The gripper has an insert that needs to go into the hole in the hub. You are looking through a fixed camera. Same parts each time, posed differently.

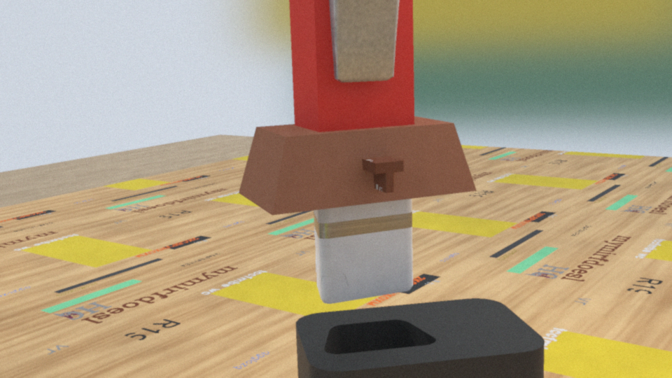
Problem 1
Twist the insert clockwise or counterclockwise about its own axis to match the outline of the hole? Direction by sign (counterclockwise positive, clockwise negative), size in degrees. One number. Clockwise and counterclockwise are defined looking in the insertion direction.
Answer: -12

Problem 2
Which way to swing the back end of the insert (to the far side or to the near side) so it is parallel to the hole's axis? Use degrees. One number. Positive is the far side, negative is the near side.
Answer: 0

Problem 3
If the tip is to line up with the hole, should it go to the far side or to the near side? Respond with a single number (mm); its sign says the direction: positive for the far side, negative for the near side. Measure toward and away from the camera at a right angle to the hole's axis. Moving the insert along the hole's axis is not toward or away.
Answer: -5.8

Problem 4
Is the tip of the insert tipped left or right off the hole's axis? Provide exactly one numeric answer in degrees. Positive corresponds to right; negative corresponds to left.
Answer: 0

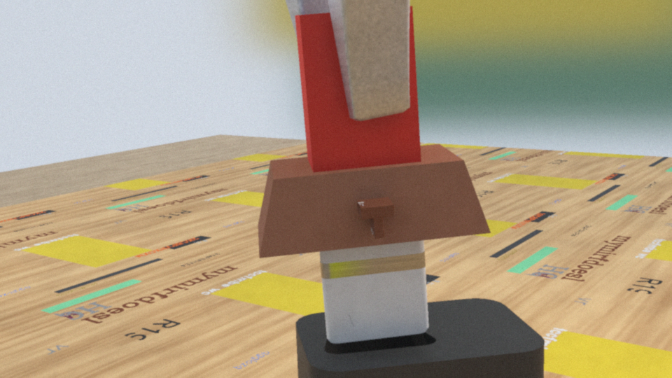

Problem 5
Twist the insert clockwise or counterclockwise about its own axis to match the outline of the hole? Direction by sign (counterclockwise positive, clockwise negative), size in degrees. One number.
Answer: 4

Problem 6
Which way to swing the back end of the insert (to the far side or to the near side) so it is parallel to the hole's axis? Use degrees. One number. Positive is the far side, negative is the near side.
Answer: 2

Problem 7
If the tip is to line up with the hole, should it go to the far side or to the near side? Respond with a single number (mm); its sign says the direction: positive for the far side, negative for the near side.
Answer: 2.2

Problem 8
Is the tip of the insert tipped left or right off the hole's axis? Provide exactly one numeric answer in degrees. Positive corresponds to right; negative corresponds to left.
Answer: 3

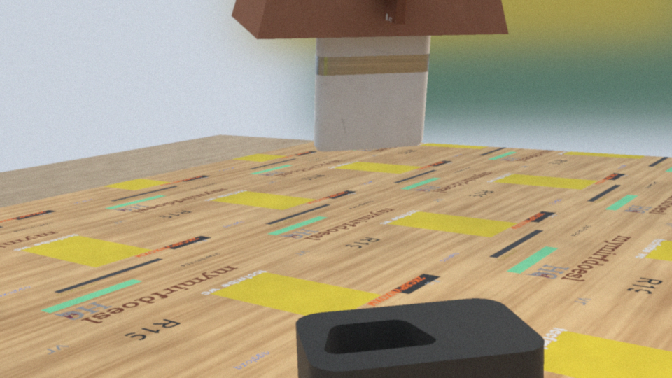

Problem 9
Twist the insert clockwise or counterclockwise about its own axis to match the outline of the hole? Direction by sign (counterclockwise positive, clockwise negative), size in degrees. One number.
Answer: -7

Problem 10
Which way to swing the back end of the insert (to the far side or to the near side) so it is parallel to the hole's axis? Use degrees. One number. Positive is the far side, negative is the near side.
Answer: 10

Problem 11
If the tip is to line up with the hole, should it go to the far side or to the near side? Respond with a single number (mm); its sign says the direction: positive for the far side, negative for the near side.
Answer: 12.7

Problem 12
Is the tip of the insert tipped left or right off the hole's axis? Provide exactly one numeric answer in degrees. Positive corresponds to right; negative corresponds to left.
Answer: -4

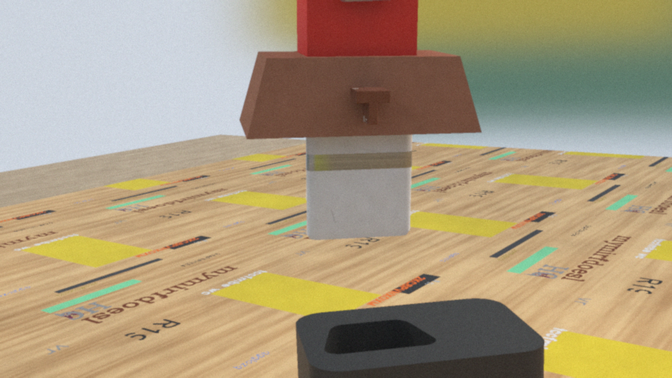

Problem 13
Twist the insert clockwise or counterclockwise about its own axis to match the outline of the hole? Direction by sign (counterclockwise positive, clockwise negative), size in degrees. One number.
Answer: 0

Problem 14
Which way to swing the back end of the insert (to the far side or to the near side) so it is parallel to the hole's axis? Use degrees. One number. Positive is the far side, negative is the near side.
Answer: 2

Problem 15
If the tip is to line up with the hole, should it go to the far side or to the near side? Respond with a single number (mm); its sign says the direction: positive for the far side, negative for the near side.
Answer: 1.4

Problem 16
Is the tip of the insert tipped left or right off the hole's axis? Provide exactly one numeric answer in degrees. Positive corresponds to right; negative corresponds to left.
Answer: -2

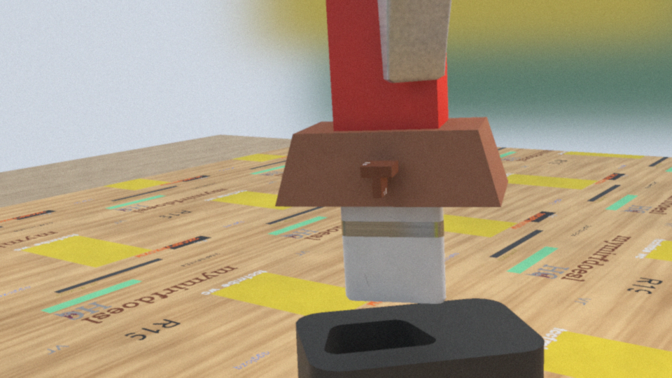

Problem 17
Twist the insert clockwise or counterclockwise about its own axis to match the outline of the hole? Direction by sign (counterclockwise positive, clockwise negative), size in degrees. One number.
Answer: 25

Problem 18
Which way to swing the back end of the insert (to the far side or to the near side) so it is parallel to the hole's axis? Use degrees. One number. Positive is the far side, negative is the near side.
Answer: 0

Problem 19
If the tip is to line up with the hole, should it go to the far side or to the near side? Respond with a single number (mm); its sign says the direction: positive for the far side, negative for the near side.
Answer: -2.1

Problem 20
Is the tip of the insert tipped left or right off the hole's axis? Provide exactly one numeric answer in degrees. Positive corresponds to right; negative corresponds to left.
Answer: 1

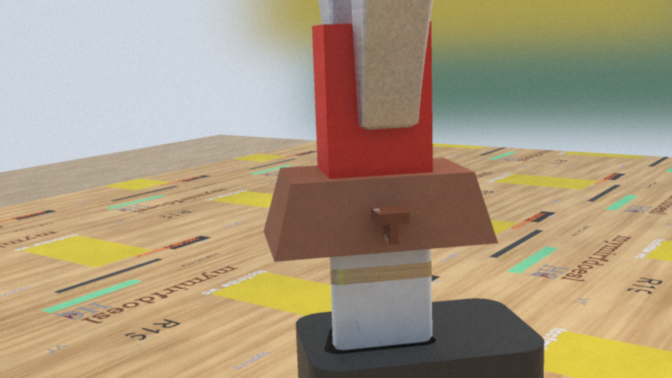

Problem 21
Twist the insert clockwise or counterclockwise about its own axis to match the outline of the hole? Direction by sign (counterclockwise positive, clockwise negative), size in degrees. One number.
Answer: 0

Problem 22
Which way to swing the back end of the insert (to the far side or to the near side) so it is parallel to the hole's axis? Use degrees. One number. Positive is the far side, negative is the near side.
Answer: 0

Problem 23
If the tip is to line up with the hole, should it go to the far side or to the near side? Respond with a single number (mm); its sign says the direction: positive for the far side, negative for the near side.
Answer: -0.1

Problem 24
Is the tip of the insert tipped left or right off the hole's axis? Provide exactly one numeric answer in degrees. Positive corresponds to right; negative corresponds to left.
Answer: 0

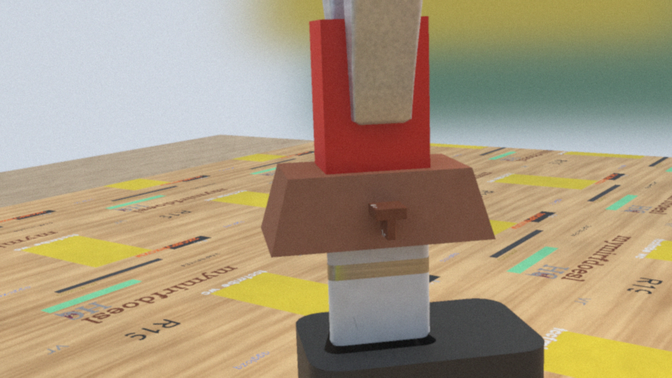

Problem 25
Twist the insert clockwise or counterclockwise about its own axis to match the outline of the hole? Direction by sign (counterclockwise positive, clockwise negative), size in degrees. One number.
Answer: 0

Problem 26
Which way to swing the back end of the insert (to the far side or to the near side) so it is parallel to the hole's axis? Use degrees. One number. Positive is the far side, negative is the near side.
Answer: 0

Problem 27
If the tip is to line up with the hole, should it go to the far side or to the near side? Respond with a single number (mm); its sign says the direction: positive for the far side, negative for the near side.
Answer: 0.0

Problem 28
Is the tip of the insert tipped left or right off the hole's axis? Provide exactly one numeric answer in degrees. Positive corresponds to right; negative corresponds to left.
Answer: 0

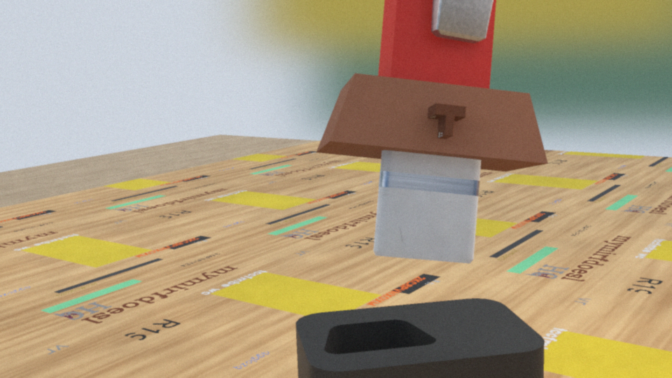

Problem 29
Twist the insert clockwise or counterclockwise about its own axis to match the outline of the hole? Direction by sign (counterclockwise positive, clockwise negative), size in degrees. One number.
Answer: 3

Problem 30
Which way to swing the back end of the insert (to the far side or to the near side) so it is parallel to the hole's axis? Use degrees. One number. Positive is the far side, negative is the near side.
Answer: -15

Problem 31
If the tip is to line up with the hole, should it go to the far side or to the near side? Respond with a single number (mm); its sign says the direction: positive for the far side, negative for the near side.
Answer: -2.8

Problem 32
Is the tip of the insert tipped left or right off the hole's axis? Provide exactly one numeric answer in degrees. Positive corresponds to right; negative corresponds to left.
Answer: -6
